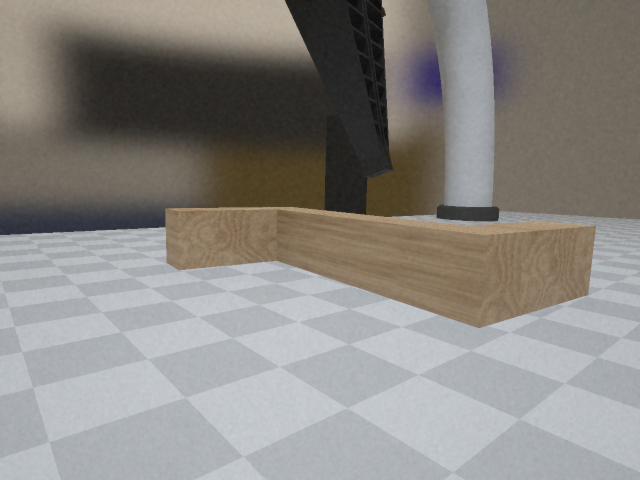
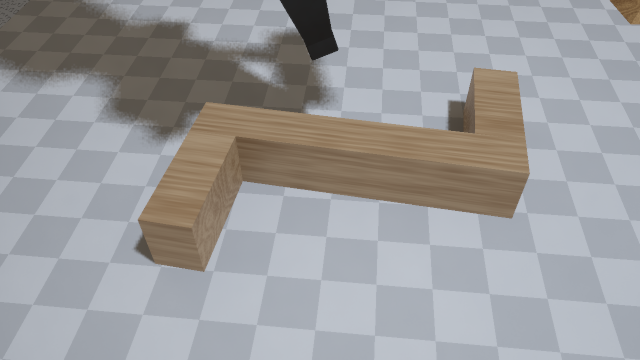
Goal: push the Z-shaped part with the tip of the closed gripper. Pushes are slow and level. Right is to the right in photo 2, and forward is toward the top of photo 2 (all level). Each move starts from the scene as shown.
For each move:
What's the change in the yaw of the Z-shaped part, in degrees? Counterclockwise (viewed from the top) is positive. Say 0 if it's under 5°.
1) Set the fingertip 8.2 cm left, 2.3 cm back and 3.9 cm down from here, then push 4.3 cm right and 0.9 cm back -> 0
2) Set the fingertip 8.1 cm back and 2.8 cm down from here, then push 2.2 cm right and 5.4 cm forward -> 0
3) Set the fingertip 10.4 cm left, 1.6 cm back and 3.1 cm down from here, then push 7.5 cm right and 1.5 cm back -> 0
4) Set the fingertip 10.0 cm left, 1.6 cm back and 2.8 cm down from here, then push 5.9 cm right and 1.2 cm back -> 0
